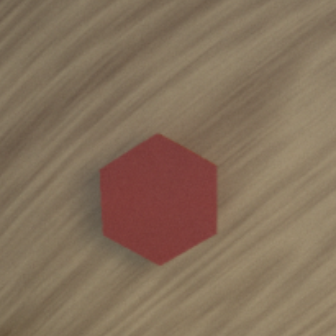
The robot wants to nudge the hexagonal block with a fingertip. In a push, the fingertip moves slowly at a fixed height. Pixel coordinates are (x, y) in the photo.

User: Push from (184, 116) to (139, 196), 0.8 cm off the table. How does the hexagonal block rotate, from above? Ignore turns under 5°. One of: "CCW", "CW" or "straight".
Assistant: CCW
